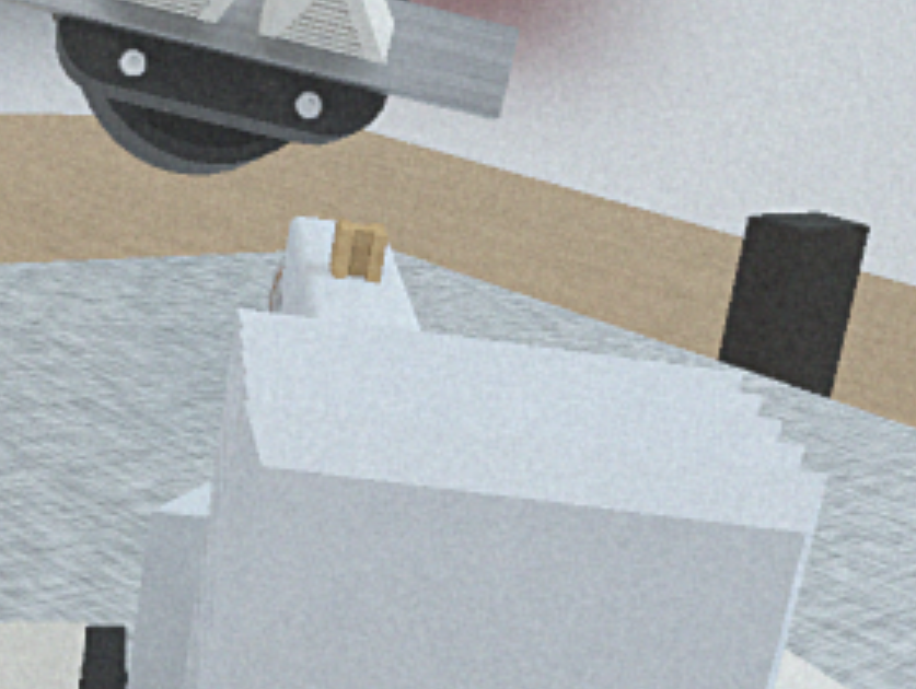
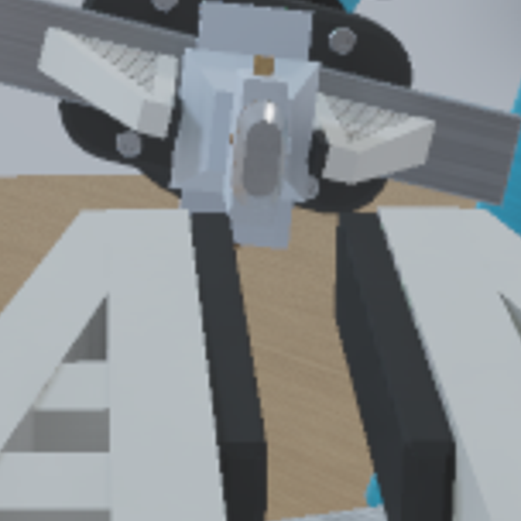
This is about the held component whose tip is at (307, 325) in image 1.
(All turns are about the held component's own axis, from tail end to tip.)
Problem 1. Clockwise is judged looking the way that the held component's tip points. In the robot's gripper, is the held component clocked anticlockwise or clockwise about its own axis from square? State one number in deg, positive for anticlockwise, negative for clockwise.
-8

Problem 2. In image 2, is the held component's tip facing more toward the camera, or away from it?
Toward

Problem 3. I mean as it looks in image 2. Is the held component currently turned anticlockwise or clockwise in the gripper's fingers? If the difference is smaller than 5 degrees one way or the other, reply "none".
Anticlockwise

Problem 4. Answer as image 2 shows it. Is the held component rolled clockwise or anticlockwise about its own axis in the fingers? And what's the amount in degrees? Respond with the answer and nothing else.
Anticlockwise, 8 degrees
